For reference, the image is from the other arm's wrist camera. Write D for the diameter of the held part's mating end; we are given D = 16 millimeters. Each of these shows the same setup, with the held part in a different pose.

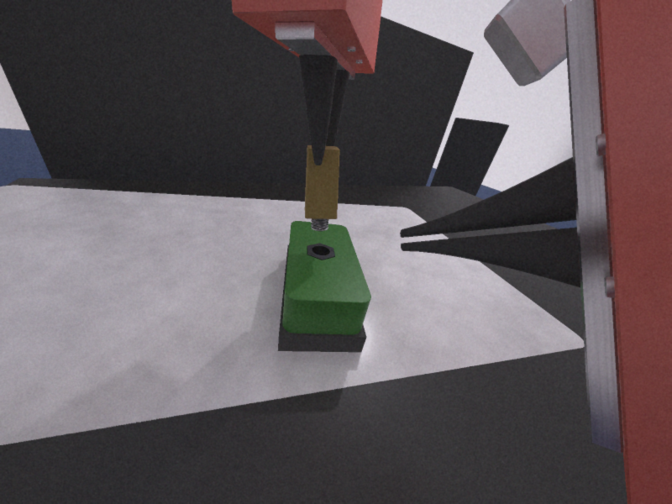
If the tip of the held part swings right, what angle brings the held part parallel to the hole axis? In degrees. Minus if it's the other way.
-5
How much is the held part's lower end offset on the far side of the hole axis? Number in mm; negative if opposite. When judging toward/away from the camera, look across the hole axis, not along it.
4.8
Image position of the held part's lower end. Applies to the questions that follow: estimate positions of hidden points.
(319, 228)
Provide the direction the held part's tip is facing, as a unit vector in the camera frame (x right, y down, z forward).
[-0.05, 0.87, 0.50]

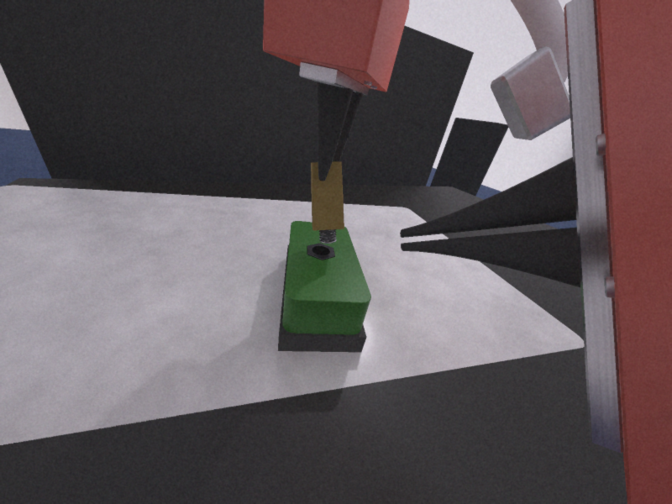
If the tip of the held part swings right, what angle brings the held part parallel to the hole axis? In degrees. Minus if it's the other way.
-11
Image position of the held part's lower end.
(327, 241)
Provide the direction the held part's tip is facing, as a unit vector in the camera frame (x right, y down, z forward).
[0.03, 0.94, 0.35]
